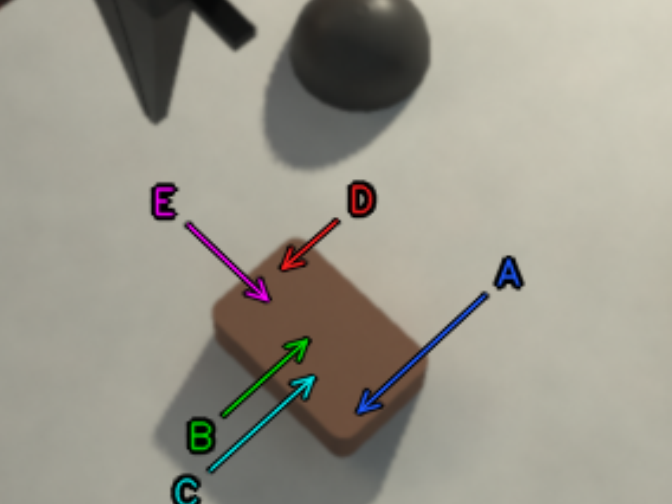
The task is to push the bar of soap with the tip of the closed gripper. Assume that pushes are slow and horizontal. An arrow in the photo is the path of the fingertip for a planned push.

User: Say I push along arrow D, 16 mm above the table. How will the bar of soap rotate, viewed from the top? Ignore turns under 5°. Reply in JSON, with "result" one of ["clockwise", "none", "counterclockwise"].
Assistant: {"result": "counterclockwise"}
